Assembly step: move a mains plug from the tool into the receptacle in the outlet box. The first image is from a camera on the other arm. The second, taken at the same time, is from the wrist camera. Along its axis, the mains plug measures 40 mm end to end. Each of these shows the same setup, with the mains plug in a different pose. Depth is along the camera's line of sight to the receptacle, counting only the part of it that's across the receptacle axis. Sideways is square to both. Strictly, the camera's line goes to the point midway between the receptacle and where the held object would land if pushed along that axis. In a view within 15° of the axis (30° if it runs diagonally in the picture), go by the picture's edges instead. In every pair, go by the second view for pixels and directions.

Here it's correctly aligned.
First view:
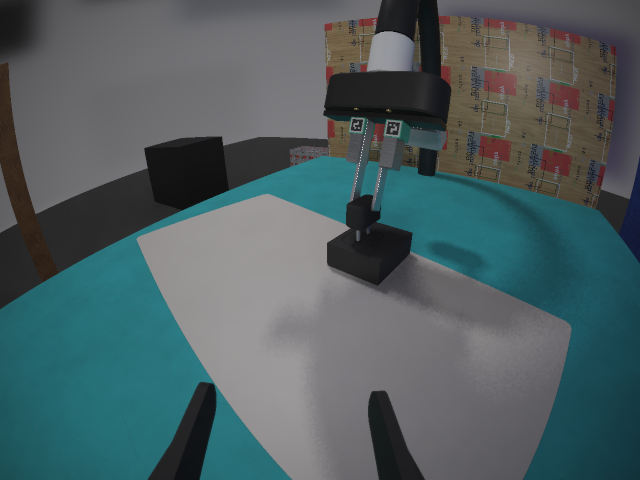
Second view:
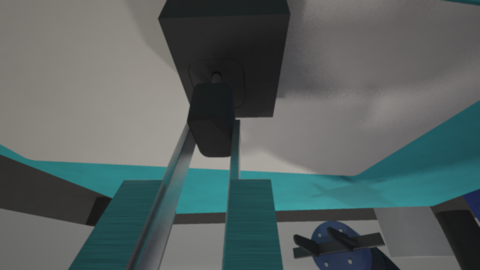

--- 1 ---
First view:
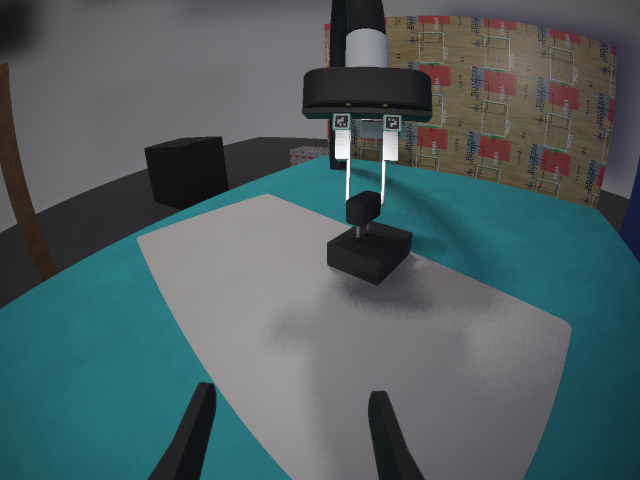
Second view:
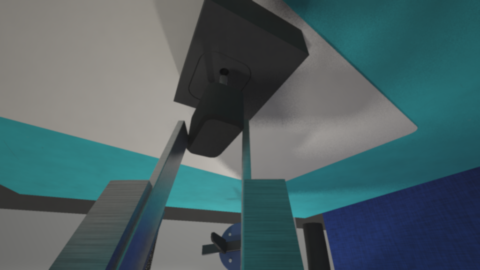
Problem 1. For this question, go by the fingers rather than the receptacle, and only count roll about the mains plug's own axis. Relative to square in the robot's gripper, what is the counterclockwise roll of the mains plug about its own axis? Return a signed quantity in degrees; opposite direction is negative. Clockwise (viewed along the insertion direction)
-29
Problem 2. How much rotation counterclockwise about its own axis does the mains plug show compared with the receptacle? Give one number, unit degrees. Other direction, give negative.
0
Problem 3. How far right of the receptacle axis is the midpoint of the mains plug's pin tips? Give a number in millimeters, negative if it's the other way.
0
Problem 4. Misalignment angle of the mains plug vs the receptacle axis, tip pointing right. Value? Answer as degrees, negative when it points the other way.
0
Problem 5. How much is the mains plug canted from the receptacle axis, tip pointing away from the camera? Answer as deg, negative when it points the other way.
0
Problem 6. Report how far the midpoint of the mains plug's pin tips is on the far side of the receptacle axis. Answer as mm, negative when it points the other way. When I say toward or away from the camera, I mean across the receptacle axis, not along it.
0

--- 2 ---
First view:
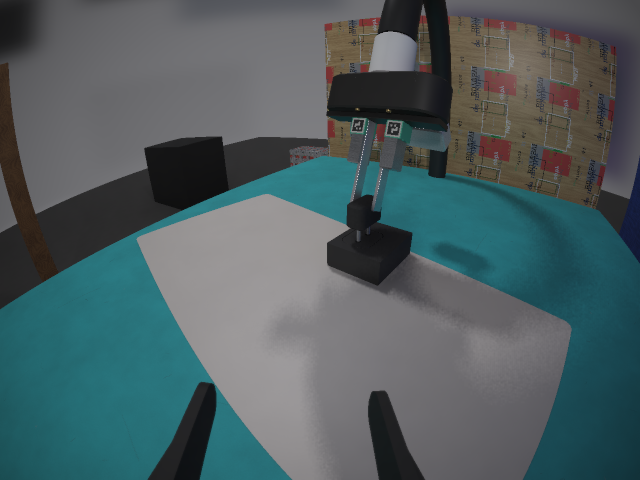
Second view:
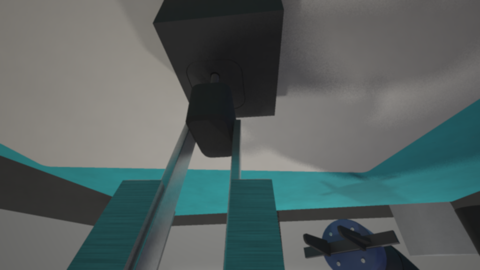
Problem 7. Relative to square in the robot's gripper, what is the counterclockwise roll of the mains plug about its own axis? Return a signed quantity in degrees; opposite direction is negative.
+3
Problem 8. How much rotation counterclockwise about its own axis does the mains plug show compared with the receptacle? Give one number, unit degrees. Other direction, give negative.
0
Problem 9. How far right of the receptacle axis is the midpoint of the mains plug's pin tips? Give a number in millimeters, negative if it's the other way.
0
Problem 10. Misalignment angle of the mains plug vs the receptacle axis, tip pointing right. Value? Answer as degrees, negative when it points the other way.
0
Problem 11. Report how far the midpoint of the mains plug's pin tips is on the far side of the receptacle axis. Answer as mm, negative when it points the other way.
0

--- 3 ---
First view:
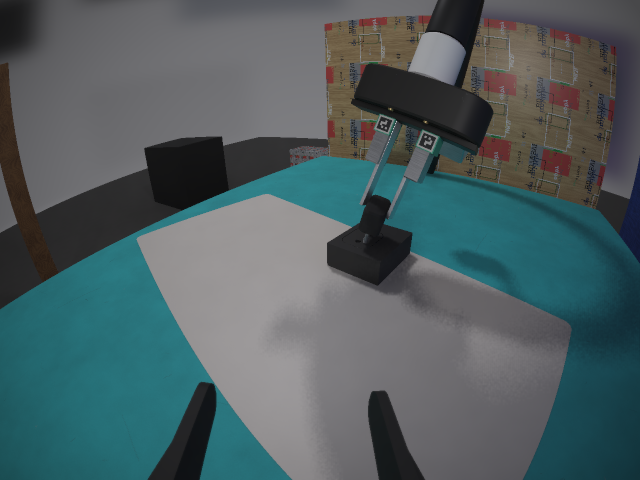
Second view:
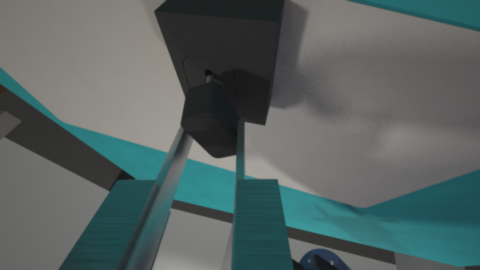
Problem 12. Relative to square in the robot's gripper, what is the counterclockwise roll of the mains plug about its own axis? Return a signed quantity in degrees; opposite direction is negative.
+18
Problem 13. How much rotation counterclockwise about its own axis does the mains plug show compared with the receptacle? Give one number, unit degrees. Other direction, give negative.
+18
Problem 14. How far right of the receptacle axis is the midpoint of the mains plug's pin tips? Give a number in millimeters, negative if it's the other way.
+4
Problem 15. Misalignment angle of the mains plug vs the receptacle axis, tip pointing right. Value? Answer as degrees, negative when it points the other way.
-14
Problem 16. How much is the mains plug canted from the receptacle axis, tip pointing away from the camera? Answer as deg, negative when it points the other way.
+7
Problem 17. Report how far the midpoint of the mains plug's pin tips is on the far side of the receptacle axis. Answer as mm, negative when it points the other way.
-2

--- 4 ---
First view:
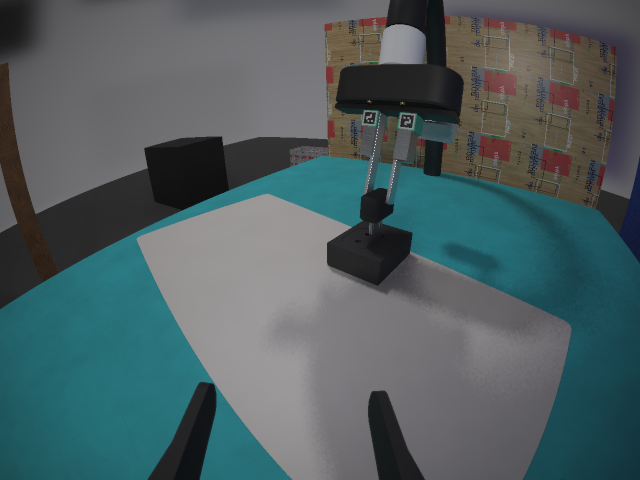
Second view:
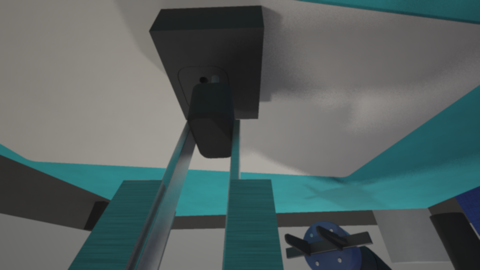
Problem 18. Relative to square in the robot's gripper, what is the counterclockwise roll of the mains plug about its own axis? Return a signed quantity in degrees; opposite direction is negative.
0
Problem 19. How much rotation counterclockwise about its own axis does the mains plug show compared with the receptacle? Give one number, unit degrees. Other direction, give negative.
0
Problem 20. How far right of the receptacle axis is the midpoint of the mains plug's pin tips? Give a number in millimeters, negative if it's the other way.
+7
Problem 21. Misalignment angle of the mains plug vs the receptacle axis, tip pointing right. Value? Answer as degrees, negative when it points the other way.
-1
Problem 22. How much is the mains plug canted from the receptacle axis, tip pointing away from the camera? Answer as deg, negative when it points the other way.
+2
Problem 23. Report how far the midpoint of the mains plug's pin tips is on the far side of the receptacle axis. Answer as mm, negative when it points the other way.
-10
